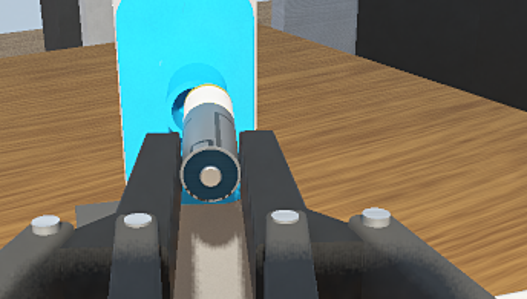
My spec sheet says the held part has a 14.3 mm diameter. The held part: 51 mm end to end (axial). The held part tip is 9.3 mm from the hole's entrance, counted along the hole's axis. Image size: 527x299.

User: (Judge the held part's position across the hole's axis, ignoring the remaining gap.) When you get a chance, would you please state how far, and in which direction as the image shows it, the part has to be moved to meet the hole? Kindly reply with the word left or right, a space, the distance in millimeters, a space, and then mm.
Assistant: left 3.4 mm
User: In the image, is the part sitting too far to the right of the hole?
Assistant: Yes
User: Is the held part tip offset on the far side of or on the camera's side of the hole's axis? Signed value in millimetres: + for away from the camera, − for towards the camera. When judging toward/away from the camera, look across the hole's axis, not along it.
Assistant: -4.9
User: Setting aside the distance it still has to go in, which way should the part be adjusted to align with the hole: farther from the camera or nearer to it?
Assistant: Farther
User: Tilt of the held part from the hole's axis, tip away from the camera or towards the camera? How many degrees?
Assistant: 0°
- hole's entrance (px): (196, 111)
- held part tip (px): (208, 106)
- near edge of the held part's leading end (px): (208, 83)
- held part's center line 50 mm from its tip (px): (210, 175)
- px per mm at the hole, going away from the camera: 3.0
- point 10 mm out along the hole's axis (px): (196, 122)
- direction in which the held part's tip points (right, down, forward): [-0.03, -0.38, 0.93]
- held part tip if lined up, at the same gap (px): (196, 121)
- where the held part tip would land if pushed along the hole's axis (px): (208, 96)
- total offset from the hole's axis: 5.9 mm
